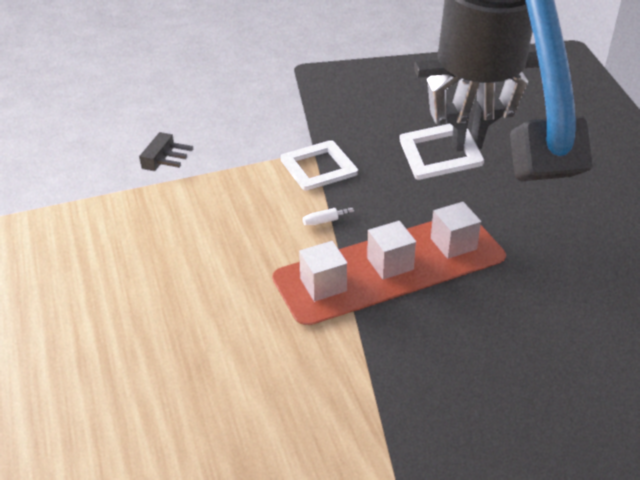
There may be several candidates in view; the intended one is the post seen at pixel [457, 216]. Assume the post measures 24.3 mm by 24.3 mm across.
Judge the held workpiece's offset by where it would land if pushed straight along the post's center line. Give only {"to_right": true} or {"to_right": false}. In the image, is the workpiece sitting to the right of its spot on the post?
{"to_right": false}
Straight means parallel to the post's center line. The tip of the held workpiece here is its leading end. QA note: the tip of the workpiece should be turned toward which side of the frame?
Left
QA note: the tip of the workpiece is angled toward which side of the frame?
Right
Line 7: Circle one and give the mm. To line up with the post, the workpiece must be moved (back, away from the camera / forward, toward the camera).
Forward, toward the camera, 33.5 mm
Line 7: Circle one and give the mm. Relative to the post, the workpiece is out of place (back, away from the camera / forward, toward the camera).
Back, away from the camera, 33.5 mm
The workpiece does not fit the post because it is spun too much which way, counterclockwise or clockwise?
clockwise
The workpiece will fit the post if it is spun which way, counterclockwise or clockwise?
counterclockwise
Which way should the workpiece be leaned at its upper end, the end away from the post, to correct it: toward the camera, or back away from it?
Back away from it
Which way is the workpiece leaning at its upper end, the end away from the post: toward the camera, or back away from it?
Toward the camera
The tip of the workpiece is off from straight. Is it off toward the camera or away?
away
